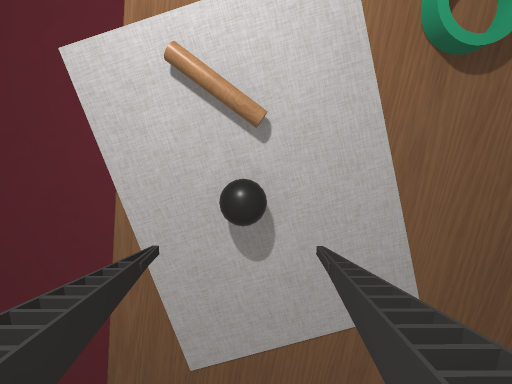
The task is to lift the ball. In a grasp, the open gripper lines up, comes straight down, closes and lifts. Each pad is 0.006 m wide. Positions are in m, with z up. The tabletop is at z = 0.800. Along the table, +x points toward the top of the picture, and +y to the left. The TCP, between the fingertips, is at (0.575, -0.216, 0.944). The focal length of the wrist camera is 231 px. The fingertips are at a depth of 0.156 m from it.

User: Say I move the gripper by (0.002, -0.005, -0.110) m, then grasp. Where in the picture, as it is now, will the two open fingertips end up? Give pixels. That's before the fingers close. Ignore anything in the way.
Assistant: (202, 207) and (294, 208)

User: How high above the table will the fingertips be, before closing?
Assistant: 0.034 m

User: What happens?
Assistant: It's held firmly, and lifts cleanly.

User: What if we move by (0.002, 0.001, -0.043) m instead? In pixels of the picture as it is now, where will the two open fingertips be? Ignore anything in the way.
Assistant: (177, 226) and (301, 226)

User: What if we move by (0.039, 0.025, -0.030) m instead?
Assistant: (138, 186) and (275, 186)
